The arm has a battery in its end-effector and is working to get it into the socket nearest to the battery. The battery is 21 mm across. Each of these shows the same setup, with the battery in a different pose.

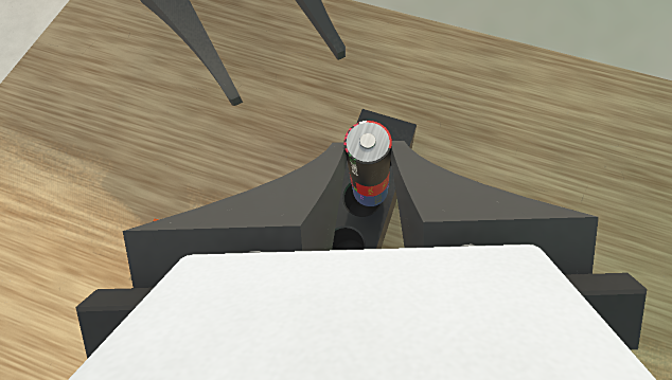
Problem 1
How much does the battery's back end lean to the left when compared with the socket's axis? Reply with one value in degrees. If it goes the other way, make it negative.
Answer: 0.0
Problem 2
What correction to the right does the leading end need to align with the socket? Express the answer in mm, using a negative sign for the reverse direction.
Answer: -5.3
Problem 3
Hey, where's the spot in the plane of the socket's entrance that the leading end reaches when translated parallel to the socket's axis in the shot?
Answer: (370,193)
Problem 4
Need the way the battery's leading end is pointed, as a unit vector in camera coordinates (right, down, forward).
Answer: [0.00, 0.40, 0.92]

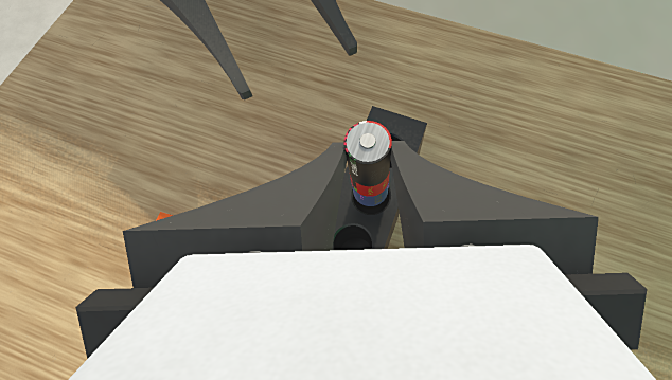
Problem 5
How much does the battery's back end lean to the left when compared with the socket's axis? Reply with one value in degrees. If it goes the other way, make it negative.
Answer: 0.0
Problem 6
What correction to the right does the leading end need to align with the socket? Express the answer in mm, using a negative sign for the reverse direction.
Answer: 0.2
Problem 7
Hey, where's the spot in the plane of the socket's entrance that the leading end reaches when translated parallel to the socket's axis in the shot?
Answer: (370,192)
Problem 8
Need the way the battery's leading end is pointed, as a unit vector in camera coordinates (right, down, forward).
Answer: [0.00, 0.40, 0.92]
